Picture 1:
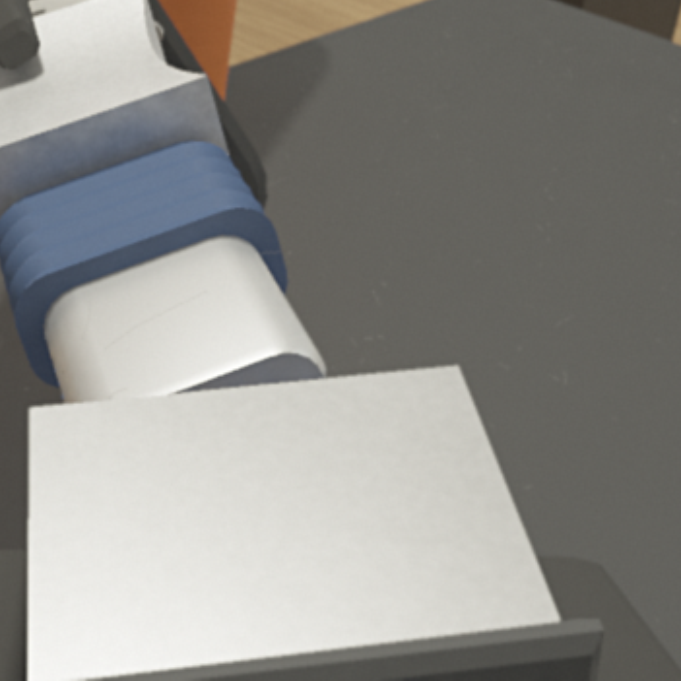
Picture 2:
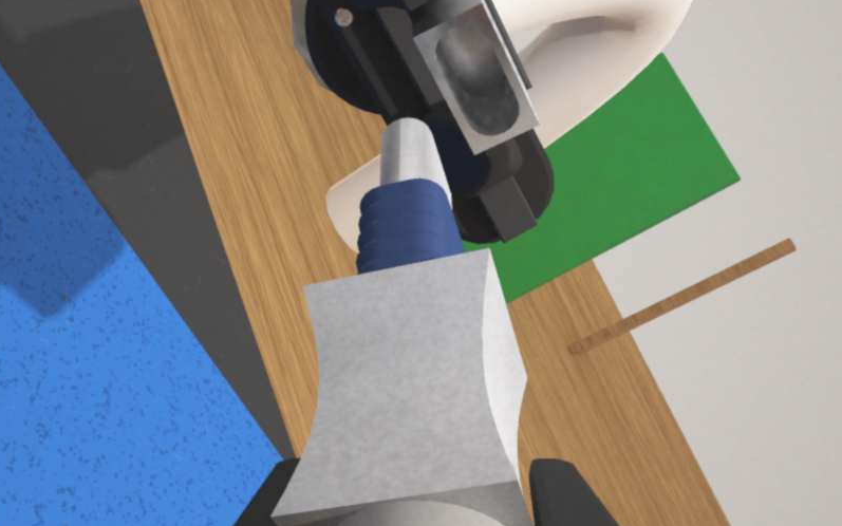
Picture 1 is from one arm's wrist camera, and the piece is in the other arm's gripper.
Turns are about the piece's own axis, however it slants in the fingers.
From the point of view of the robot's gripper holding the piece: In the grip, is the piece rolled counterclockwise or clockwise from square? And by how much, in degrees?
counterclockwise, 16 degrees
